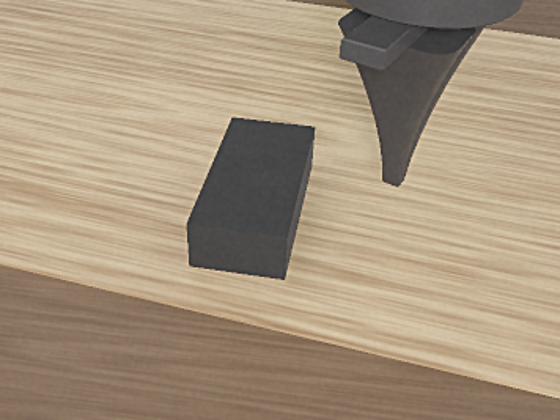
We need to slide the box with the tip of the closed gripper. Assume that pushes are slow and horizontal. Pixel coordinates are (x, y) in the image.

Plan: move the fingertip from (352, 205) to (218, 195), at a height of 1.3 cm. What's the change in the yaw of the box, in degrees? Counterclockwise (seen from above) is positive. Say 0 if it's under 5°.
-39
